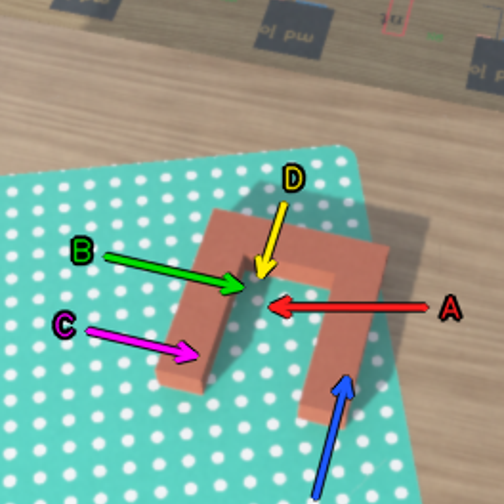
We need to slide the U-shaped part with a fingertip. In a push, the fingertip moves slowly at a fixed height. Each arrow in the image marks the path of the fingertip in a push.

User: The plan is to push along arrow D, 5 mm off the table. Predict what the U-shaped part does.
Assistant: It slides, and turns counterclockwise by about 10° (seen from above).

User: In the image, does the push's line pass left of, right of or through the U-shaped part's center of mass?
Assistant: Left of it

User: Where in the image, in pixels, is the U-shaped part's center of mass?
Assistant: (280, 301)

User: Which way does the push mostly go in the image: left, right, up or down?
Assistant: down

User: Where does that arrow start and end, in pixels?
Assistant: From (283, 204) to (261, 274)
